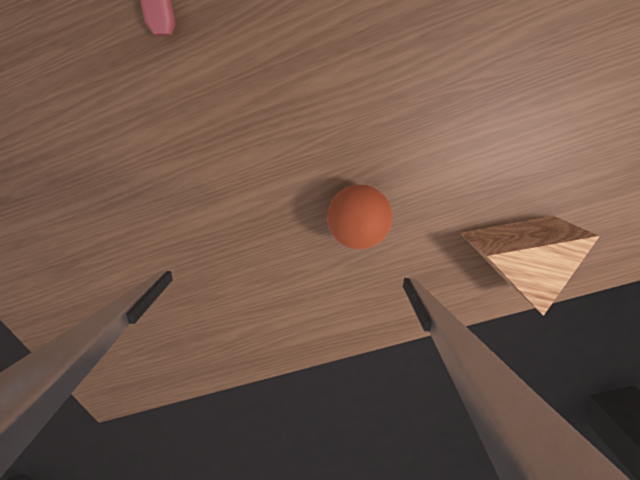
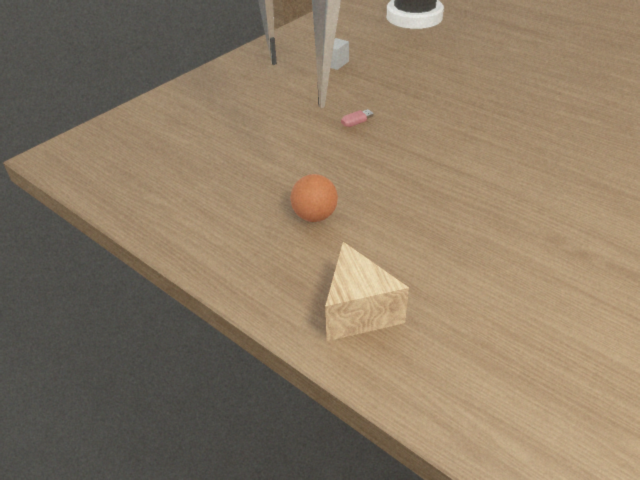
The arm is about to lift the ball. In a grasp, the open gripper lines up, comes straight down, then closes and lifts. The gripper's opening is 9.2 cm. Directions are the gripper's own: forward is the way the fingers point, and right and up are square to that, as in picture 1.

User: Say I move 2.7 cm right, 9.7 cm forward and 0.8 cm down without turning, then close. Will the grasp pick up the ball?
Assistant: Yes

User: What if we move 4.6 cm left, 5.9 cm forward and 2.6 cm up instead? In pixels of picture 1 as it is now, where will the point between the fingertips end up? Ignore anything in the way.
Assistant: (213, 178)

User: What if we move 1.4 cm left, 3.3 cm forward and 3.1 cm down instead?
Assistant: (269, 296)
